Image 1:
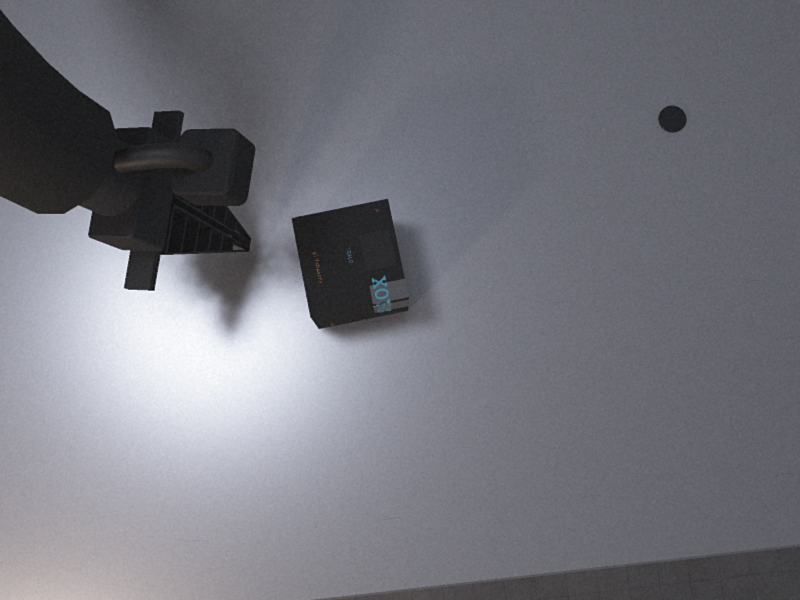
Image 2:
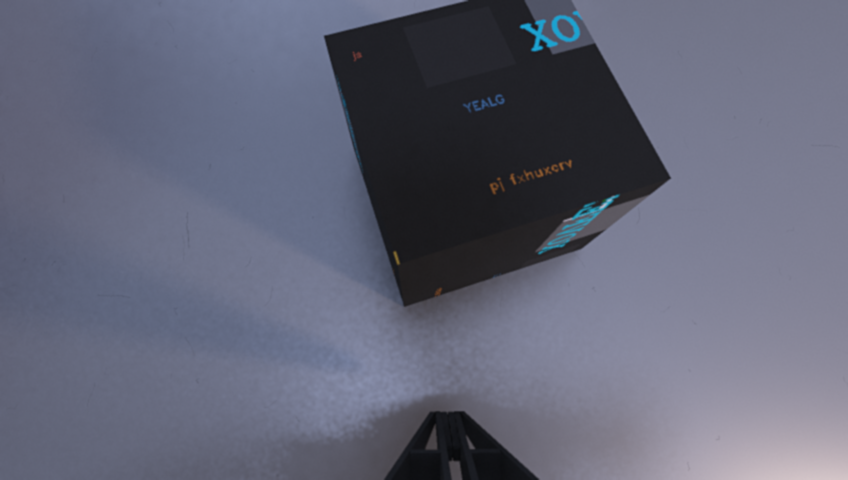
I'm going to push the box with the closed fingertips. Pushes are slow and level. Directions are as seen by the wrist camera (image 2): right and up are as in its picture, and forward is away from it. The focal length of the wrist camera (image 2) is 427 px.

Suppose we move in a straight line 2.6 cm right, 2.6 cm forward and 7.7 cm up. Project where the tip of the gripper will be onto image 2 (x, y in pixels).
[513, 182]

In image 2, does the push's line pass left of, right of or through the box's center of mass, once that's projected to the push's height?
Right of it

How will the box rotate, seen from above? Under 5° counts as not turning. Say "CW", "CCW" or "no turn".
CCW
